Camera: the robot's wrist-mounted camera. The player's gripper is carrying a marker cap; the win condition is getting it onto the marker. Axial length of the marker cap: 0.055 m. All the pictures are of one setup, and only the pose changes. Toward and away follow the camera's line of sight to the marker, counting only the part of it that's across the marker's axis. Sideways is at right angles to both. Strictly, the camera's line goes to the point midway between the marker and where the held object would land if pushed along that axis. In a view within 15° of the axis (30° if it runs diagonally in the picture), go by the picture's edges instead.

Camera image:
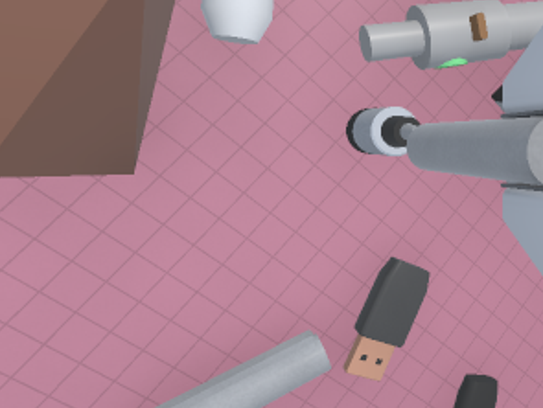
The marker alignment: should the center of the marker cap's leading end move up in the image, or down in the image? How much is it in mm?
Up, 4 mm
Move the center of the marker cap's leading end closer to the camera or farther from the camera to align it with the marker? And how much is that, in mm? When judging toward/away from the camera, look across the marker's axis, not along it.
Closer, 1 mm
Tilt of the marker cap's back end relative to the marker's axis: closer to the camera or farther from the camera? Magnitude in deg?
0°
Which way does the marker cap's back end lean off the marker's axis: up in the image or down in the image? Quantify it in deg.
Up, 1°

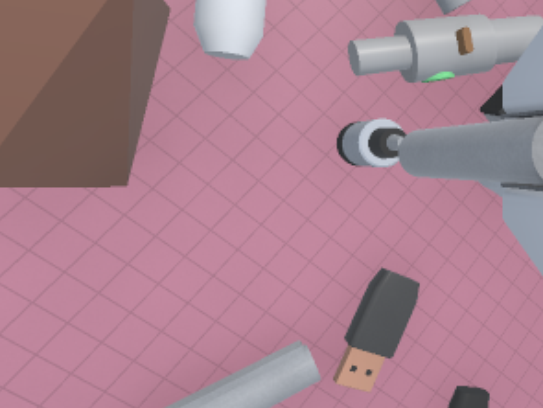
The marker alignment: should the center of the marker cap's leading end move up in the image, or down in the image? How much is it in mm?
Up, 3 mm
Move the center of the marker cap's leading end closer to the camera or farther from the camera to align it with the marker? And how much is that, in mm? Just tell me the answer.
Closer, 1 mm
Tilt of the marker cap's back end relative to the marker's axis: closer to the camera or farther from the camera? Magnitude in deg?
Farther, 3°
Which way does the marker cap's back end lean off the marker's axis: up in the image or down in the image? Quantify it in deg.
Up, 1°

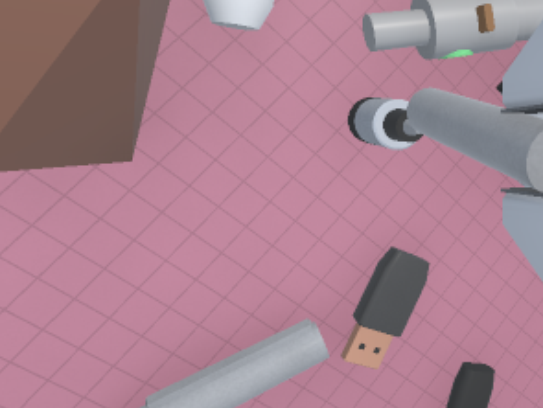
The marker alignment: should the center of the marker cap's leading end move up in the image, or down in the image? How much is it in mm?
Down, 5 mm
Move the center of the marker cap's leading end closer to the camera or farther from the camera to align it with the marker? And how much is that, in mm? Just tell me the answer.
Closer, 1 mm
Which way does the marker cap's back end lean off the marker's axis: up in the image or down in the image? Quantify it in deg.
Down, 6°

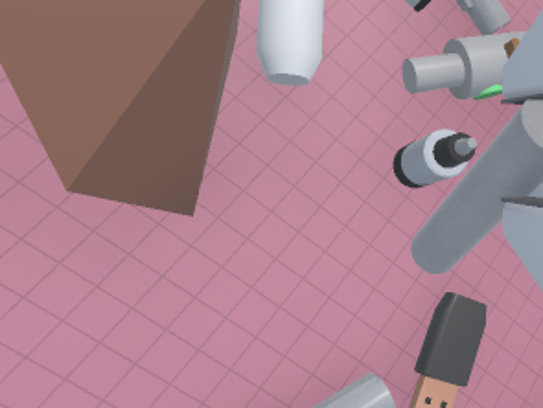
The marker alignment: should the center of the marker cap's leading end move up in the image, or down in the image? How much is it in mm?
Up, 24 mm
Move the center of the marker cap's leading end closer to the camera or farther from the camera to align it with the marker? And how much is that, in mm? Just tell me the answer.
Farther, 18 mm
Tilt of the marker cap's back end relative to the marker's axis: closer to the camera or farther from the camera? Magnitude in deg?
Farther, 5°
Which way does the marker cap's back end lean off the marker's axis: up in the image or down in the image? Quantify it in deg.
Up, 21°

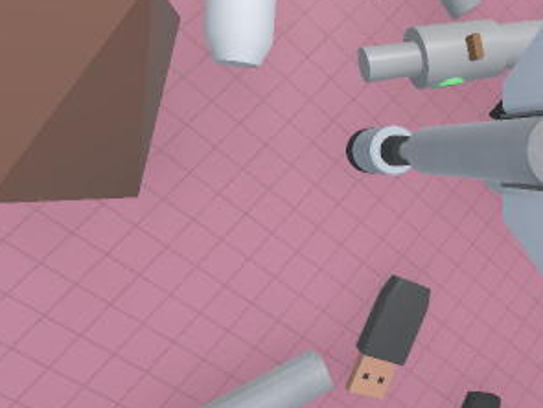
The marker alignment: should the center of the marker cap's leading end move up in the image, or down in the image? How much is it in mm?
0 mm
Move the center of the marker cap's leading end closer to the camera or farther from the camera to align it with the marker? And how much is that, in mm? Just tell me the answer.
0 mm
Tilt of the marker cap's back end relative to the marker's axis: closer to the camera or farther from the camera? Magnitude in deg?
0°
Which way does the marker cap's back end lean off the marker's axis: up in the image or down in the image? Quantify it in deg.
0°

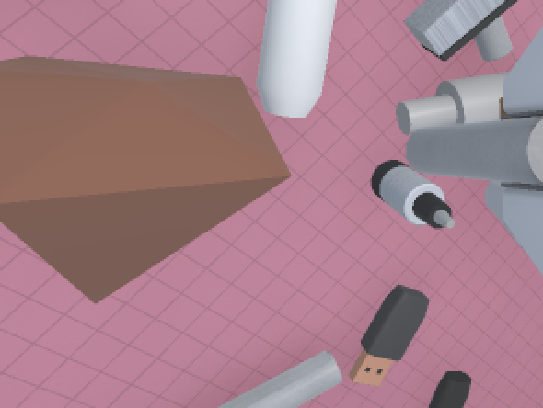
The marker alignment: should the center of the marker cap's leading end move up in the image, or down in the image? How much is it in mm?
Down, 13 mm
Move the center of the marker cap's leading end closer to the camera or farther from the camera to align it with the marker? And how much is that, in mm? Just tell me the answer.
Farther, 28 mm
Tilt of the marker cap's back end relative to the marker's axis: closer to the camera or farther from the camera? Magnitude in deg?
Closer, 14°
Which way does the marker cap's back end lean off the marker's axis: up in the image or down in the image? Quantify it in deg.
Up, 10°
